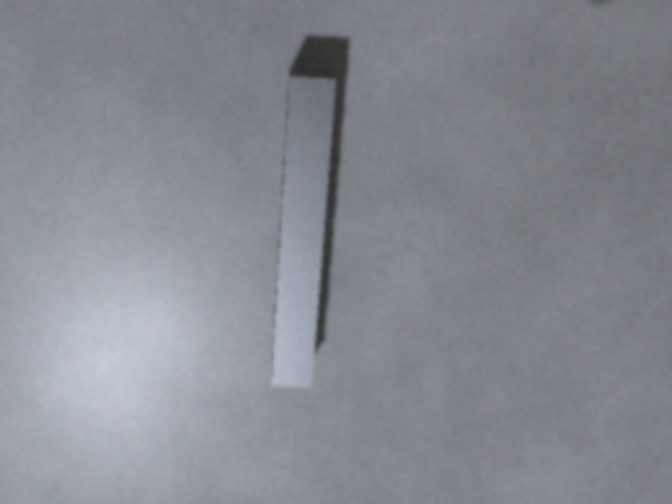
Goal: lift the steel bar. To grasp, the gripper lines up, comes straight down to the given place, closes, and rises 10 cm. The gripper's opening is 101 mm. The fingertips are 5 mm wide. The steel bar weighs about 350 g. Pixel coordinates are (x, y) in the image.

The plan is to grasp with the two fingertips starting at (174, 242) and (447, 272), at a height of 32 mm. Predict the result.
The fingers miss it, and close on air.
